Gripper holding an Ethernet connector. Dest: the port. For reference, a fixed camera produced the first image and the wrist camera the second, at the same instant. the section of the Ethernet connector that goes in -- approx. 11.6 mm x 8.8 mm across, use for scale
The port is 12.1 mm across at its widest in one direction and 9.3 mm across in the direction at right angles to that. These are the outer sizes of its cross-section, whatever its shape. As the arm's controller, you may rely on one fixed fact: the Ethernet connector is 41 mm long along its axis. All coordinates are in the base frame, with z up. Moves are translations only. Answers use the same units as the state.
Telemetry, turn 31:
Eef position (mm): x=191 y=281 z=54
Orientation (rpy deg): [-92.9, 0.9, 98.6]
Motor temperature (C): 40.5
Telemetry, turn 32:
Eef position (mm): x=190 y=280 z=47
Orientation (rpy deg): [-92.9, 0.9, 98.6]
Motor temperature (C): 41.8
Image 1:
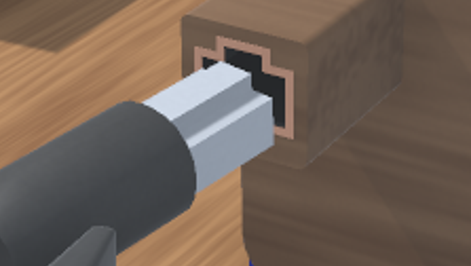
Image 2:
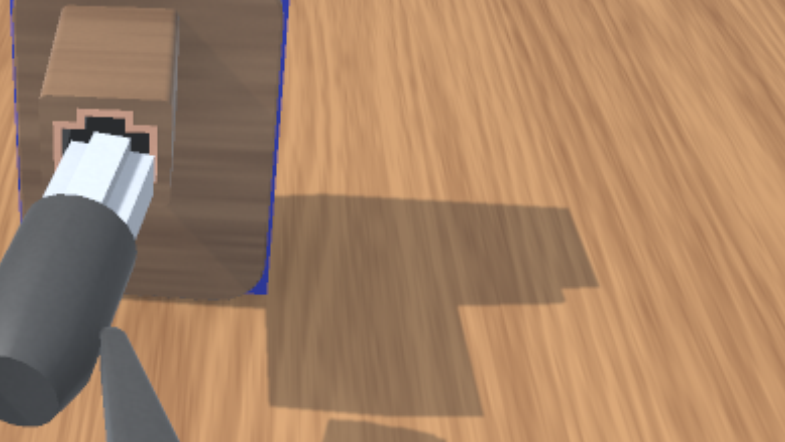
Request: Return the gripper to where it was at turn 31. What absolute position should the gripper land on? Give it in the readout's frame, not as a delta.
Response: x=191 y=281 z=54
